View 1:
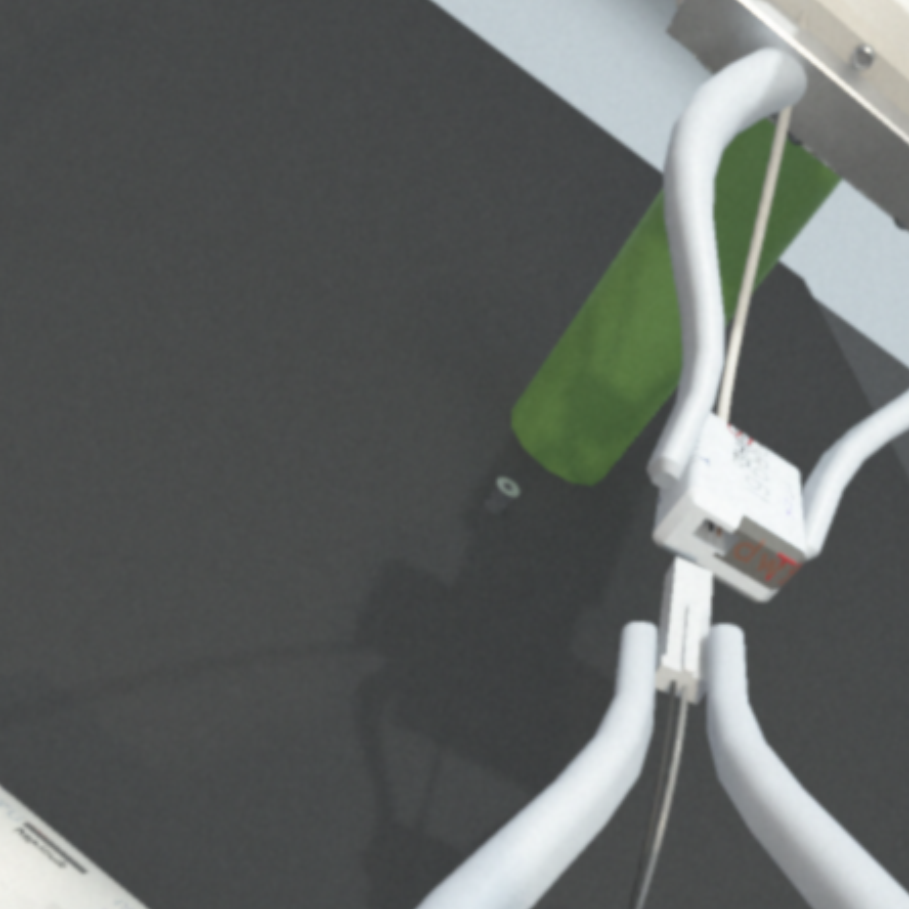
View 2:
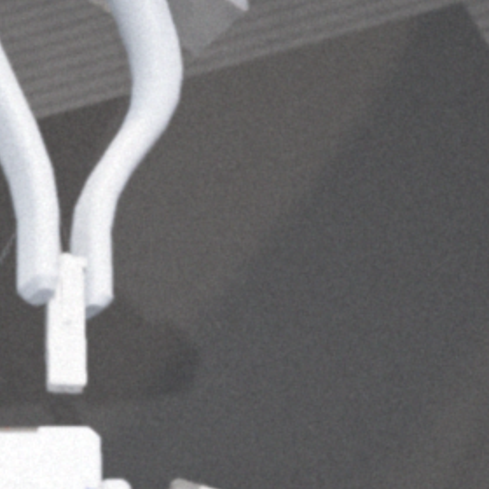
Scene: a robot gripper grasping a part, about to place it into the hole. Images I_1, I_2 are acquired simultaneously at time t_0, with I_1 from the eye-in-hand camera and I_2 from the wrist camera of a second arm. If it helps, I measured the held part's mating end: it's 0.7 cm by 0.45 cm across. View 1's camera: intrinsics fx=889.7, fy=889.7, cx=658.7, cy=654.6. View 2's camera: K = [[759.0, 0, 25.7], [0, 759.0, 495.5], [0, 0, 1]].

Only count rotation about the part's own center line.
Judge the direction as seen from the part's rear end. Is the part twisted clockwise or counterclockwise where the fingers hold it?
Clockwise
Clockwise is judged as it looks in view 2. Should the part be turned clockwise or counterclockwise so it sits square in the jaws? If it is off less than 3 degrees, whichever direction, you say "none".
Clockwise
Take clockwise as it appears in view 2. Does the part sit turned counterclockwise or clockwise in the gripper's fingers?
Counterclockwise
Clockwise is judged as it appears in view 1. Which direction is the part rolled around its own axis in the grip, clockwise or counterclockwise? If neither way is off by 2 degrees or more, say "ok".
Clockwise
